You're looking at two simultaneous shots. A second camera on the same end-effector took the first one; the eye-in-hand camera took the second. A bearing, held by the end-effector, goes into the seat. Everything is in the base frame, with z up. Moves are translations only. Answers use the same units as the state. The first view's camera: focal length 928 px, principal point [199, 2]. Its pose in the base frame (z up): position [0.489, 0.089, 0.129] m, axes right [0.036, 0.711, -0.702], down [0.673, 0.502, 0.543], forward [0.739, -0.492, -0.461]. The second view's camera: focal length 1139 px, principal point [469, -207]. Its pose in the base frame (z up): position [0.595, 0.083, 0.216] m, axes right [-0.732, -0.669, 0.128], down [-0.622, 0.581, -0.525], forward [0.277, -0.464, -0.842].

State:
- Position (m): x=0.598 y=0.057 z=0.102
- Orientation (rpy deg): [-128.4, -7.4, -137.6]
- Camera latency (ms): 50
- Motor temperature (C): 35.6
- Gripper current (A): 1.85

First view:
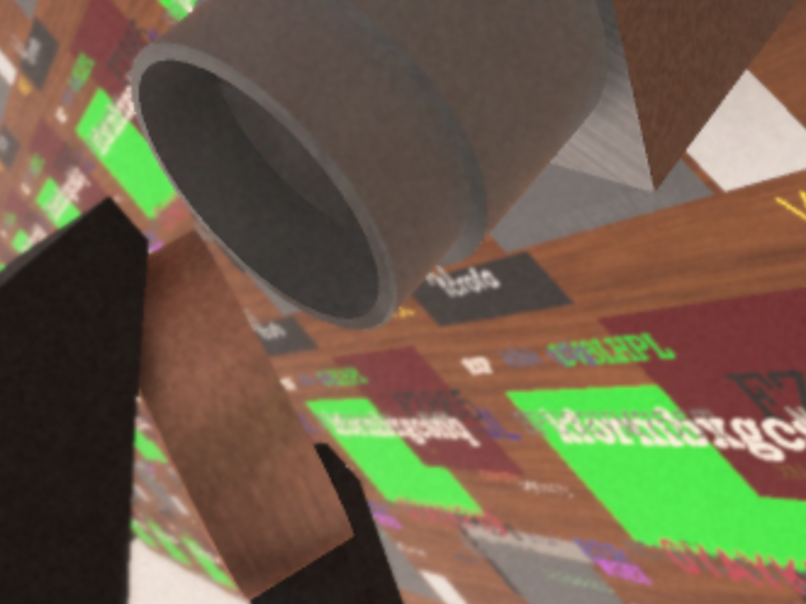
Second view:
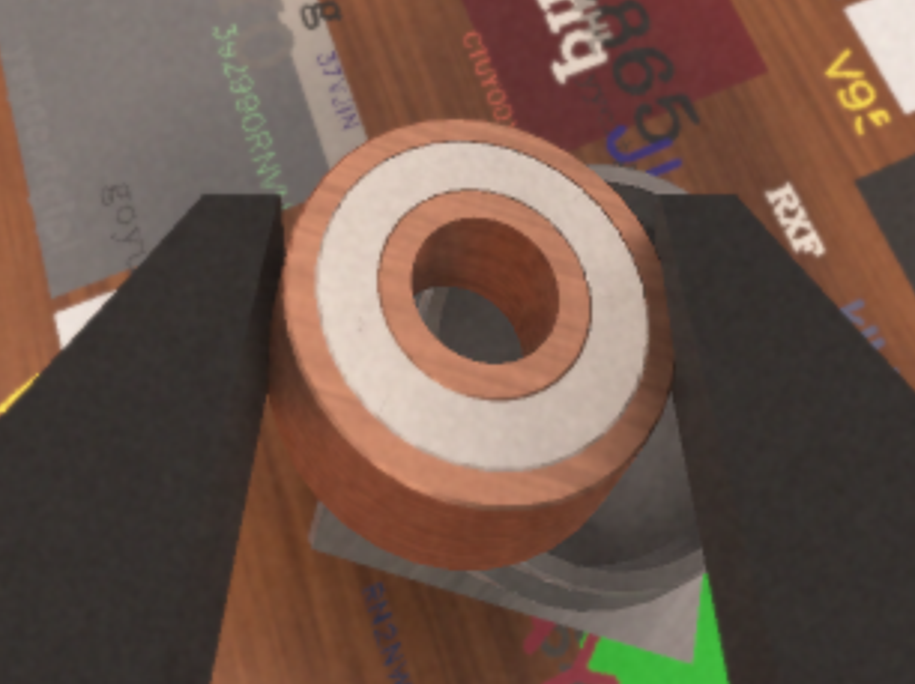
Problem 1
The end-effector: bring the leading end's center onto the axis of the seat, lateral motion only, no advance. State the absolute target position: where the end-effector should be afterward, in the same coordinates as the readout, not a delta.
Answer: x=0.586 y=0.045 z=0.102
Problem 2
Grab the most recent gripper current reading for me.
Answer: 1.85 A
